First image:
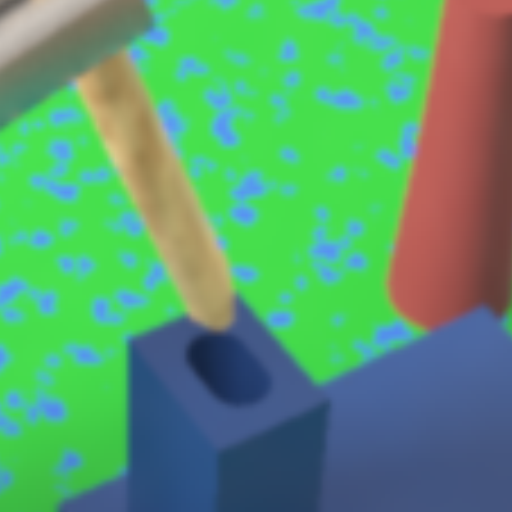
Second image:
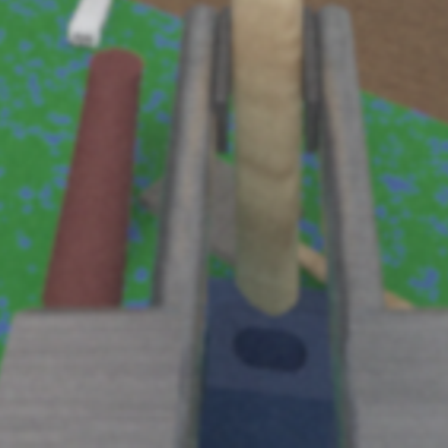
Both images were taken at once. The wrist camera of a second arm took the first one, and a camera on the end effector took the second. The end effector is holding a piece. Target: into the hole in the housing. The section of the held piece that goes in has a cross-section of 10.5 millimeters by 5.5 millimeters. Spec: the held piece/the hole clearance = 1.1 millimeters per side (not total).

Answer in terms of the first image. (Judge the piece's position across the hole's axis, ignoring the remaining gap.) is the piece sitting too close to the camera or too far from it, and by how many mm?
too far from the camera, 1 mm
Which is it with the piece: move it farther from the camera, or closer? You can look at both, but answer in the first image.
Move it closer to the camera, 1 mm.
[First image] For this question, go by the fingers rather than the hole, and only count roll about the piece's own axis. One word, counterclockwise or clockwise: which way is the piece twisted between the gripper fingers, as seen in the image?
clockwise
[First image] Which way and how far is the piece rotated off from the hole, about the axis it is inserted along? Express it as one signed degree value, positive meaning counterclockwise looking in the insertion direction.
-25°
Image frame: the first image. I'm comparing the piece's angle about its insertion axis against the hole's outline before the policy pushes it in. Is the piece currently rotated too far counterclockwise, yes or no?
No.
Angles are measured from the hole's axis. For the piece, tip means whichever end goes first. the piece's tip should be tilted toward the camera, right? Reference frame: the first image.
yes
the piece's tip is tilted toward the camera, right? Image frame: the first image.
no
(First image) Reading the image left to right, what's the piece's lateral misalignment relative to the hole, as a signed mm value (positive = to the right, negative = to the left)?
-1 mm
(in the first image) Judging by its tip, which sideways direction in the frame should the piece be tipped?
Left
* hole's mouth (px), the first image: (228, 368)
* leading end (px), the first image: (219, 309)
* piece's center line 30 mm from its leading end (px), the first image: (135, 135)
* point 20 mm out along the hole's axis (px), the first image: (234, 252)
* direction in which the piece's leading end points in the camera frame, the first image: [0.30, 0.75, 0.59]
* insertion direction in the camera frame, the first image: [-0.03, 0.81, 0.59]
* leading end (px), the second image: (266, 300)
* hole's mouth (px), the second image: (270, 348)
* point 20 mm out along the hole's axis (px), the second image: (288, 238)
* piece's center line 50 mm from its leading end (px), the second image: (266, 80)
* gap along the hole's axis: 0.9 cm
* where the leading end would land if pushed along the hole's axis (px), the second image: (258, 349)
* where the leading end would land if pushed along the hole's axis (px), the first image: (216, 359)
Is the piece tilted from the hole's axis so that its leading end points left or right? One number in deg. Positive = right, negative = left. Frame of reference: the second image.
6
